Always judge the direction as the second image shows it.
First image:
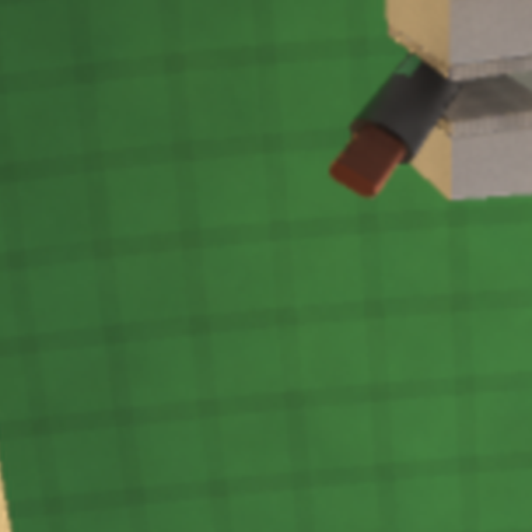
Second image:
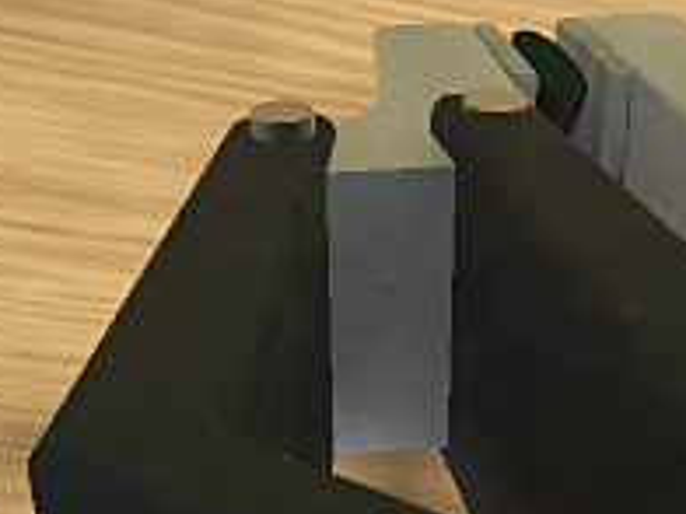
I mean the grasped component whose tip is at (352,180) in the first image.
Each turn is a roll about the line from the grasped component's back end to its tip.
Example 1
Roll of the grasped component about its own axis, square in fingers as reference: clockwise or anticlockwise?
anticlockwise
